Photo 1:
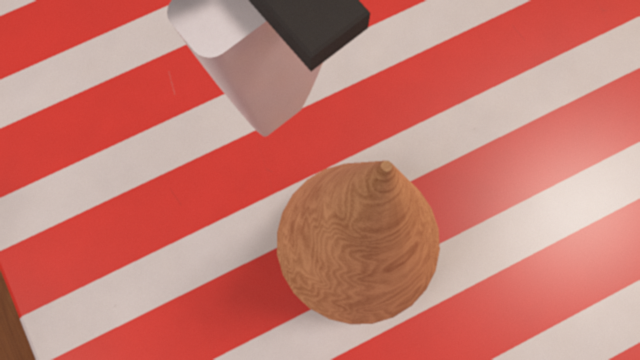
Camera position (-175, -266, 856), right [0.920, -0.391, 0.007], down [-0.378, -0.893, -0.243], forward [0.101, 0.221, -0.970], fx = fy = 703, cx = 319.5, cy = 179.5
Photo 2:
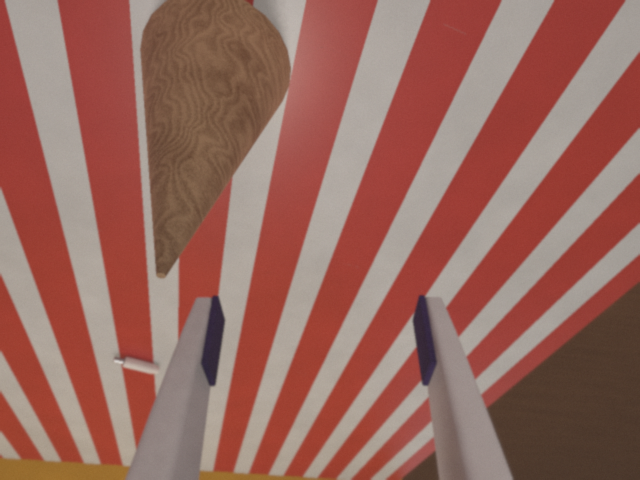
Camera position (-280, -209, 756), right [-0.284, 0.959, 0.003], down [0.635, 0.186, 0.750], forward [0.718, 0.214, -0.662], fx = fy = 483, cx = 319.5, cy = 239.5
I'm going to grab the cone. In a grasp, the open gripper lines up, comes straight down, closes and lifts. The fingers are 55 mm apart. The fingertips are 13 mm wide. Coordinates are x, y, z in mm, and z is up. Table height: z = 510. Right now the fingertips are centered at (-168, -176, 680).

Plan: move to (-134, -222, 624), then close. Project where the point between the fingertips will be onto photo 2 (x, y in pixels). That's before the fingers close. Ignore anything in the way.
(180, 216)

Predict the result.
It's held firmly, and lifts cleanly.

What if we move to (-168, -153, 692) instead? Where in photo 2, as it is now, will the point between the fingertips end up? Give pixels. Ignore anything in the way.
(397, 357)

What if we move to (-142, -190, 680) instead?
(253, 345)

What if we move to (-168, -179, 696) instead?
(308, 357)

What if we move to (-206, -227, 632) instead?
(178, 58)
